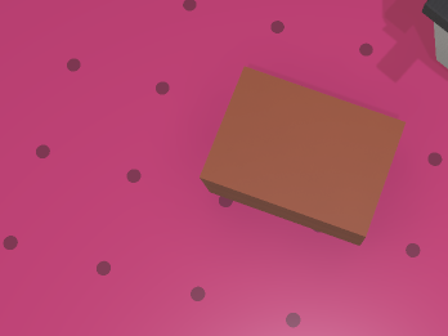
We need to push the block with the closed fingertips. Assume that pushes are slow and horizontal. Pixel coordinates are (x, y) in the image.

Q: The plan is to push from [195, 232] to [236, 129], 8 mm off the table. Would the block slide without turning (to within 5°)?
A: No.
